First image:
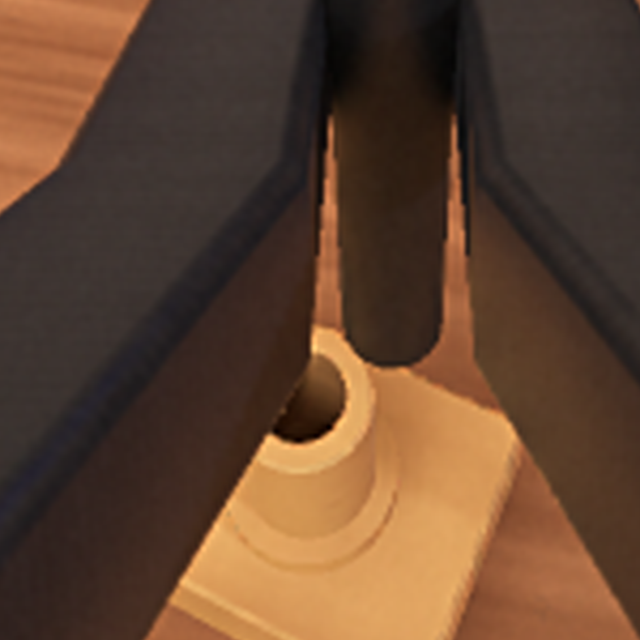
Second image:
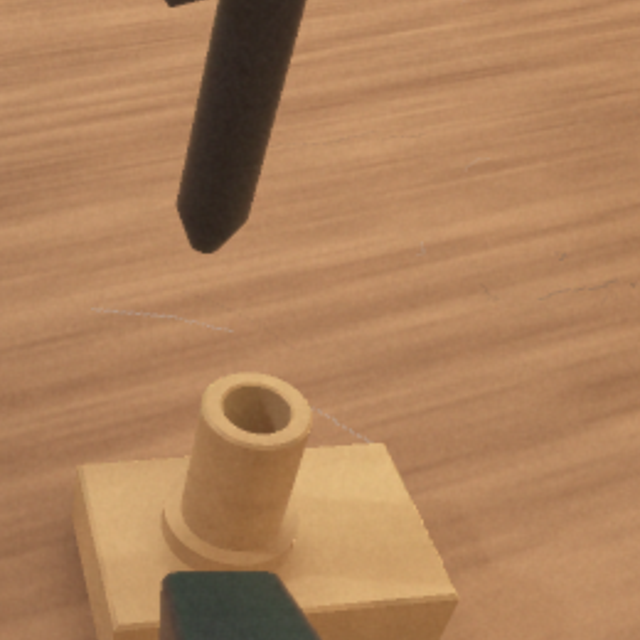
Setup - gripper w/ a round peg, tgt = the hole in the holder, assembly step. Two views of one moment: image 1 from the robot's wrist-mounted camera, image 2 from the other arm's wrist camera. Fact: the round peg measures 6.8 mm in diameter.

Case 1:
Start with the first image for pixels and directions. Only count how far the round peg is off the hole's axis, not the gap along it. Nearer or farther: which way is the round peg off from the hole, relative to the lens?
Nearer
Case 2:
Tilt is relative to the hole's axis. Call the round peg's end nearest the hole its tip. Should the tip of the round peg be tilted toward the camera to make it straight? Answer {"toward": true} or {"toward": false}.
{"toward": false}
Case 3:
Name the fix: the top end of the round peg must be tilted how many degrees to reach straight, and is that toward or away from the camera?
4 degrees toward the camera
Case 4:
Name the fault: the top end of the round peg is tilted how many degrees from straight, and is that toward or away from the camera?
4 degrees away from the camera
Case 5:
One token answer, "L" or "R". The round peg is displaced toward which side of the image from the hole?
R
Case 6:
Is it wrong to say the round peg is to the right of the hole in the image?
No
